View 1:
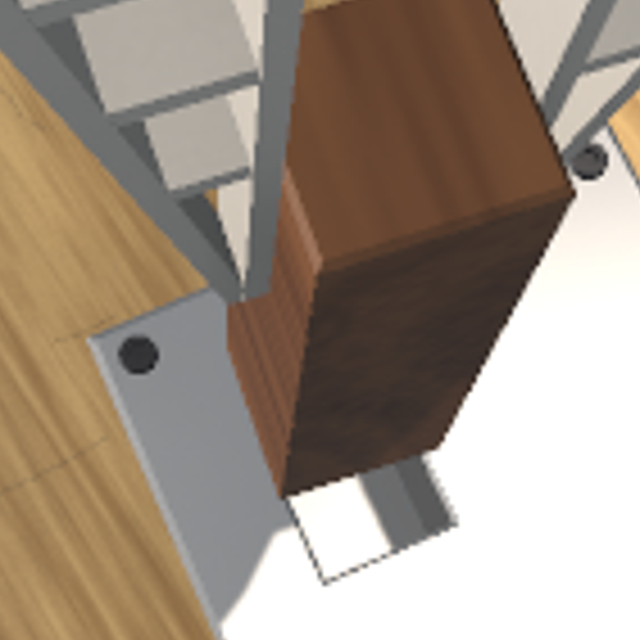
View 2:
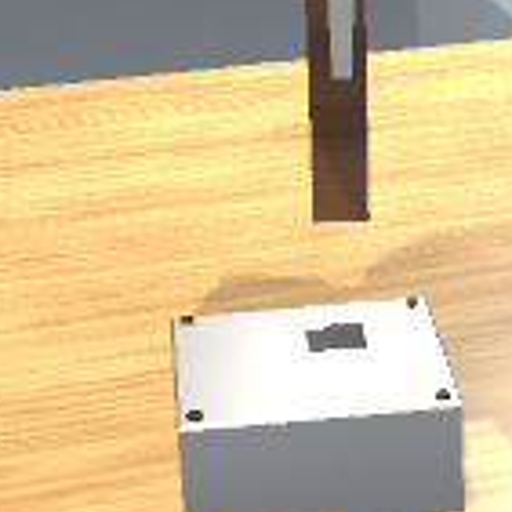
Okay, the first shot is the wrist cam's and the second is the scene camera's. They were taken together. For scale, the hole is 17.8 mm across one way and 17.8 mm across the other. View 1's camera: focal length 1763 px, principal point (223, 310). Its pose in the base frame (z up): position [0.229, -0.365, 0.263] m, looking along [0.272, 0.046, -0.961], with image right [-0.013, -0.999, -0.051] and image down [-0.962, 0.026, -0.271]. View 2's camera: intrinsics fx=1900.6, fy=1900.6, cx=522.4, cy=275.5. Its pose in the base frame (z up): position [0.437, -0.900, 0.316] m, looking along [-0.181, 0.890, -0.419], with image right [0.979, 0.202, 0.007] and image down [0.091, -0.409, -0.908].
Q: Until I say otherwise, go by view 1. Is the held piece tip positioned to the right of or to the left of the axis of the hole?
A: left

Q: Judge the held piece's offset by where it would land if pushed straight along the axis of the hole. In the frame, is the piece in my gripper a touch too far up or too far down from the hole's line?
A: up

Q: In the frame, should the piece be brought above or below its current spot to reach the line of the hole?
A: Below

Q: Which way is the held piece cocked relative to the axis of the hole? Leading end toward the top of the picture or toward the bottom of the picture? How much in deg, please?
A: 1° down

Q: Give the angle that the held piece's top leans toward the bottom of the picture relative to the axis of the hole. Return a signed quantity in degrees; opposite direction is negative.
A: -1

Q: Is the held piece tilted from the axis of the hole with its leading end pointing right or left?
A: left

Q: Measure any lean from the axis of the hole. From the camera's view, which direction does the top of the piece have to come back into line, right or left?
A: Left

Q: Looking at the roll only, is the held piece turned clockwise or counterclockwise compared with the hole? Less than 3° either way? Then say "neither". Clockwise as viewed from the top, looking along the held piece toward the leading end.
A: clockwise

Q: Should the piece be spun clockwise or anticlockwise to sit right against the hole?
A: anticlockwise

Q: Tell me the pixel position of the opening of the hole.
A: (360, 487)

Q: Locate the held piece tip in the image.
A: (331, 398)

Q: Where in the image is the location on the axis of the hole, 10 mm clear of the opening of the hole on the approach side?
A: (362, 473)

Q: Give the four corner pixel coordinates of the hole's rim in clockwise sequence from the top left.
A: (268, 452), (394, 398), (453, 522), (325, 578)

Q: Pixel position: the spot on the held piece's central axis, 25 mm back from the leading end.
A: (347, 331)

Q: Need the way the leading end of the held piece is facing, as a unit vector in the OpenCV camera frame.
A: [0.00, 0.29, 0.96]

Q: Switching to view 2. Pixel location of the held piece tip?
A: (340, 210)

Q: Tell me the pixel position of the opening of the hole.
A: (335, 336)

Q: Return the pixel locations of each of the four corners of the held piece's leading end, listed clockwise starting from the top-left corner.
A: (314, 199), (366, 198), (367, 221), (315, 222)

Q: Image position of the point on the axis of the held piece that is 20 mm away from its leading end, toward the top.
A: (339, 152)

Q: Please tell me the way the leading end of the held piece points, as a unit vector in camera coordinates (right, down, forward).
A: [-0.02, 0.88, 0.47]

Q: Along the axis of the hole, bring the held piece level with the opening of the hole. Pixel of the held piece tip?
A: (345, 332)

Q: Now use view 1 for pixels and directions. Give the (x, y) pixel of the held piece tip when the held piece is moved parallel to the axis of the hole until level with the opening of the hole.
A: (328, 472)
